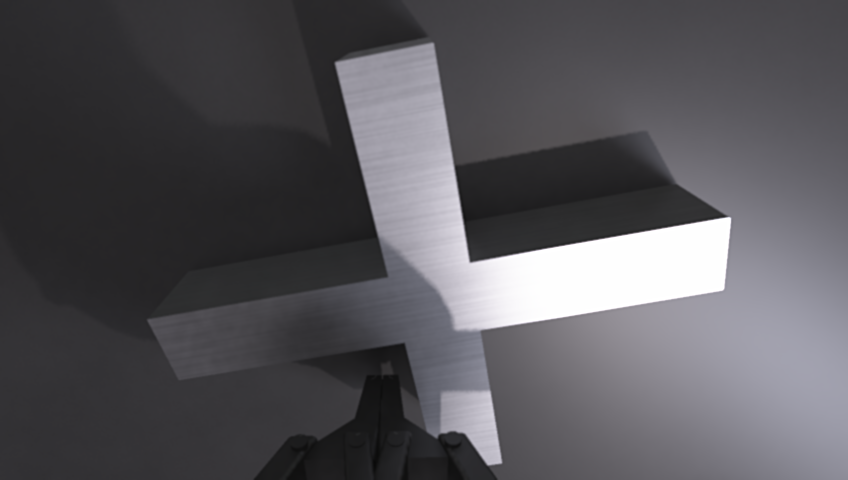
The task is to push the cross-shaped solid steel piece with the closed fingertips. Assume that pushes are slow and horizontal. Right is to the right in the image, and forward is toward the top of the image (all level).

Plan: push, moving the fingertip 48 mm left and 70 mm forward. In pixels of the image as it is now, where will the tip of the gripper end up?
(193, 205)

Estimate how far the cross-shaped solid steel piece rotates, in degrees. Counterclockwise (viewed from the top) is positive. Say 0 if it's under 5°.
-34

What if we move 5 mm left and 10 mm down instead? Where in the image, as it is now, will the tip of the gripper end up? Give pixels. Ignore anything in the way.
(370, 382)
